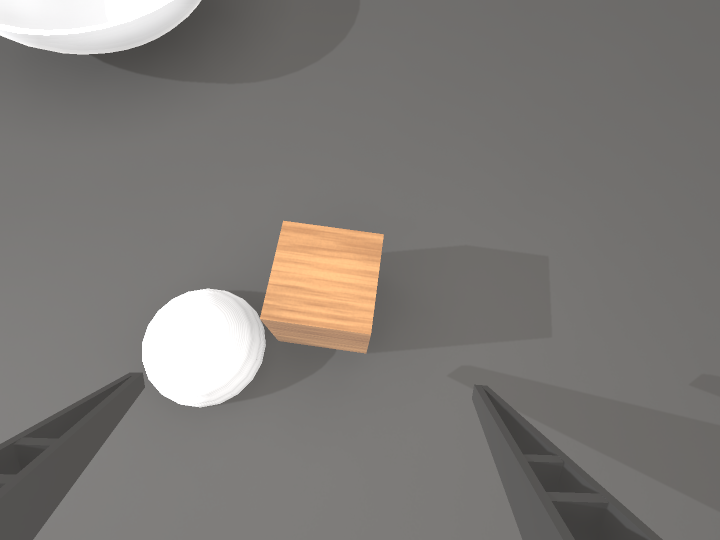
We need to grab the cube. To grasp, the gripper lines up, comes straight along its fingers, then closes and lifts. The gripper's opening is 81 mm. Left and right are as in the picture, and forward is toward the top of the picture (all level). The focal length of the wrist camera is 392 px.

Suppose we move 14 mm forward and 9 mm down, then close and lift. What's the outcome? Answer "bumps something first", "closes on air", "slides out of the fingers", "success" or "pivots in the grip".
closes on air
